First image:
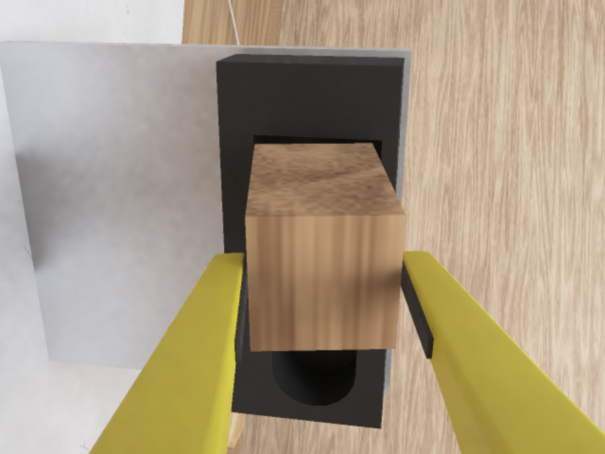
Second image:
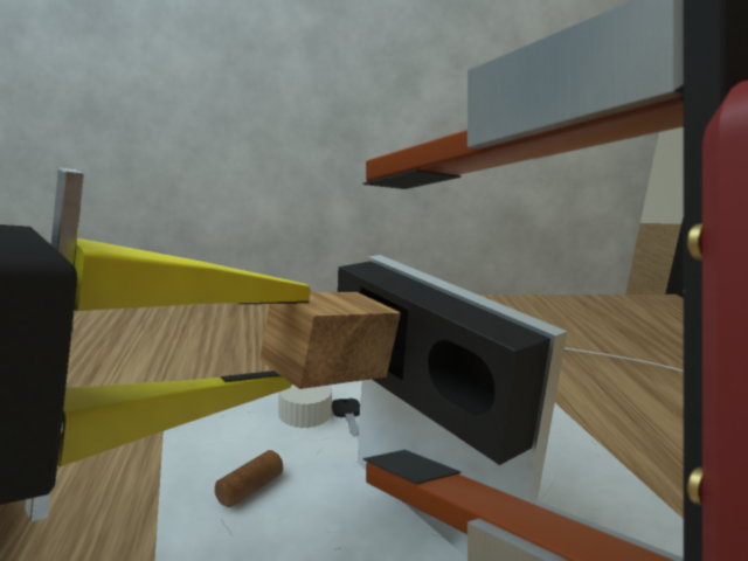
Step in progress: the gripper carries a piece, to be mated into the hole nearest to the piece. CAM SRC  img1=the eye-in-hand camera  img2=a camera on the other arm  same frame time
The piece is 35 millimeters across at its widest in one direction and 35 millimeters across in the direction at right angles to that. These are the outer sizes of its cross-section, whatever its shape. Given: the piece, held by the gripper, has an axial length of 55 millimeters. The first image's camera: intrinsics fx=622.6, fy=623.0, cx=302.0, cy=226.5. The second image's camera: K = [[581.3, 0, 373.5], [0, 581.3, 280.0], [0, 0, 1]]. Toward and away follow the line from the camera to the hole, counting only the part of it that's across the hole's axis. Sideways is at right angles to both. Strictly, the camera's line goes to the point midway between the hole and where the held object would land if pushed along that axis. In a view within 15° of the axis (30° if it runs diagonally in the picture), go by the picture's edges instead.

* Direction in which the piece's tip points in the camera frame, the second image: [0.73, 0.01, 0.69]
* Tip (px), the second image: (370, 333)
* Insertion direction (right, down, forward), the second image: [0.79, -0.16, 0.60]
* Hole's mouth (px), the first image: (315, 199)
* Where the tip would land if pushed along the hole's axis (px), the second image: (378, 331)
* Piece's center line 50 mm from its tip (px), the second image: (293, 338)

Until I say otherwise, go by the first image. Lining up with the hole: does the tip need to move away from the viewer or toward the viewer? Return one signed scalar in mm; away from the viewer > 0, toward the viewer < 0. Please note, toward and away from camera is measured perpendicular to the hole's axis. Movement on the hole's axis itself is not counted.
2
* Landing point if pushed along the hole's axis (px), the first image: (315, 193)

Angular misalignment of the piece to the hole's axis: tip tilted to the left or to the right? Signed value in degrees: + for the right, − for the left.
-11.5
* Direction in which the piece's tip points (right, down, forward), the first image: [-0.03, -0.41, 0.91]
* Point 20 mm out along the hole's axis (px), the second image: (350, 340)
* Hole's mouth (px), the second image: (381, 332)
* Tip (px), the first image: (313, 198)
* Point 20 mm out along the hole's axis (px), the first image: (305, 221)
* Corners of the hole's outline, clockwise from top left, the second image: (360, 286), (408, 309), (402, 381), (357, 352)
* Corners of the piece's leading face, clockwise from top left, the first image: (254, 144), (372, 143), (367, 248), (258, 250)
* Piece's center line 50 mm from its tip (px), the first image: (323, 276)

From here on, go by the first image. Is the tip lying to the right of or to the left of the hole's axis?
Left

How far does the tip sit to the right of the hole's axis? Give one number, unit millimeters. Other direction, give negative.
-1
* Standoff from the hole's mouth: 5 mm

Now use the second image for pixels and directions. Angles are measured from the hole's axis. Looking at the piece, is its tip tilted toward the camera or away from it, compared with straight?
away

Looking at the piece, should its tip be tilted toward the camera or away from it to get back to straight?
toward
